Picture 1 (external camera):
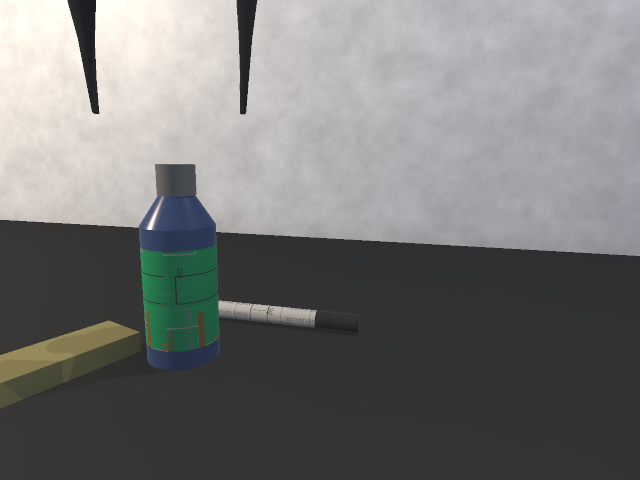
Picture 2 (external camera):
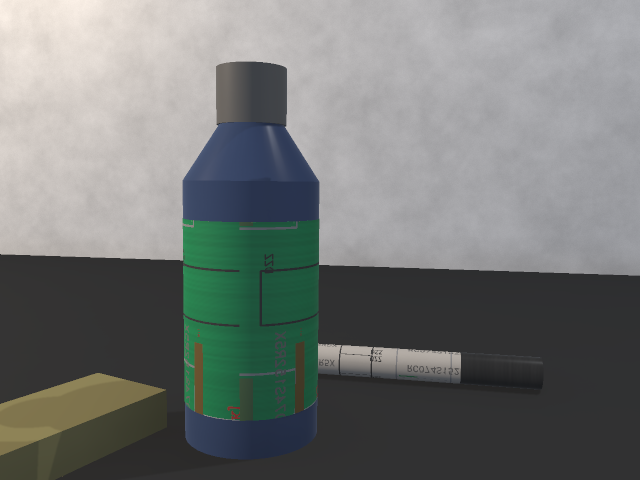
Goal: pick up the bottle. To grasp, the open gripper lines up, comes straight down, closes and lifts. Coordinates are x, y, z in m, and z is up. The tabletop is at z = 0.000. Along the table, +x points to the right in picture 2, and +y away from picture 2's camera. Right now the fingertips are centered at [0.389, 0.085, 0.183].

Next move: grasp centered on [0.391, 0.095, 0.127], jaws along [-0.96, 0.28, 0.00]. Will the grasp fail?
No.
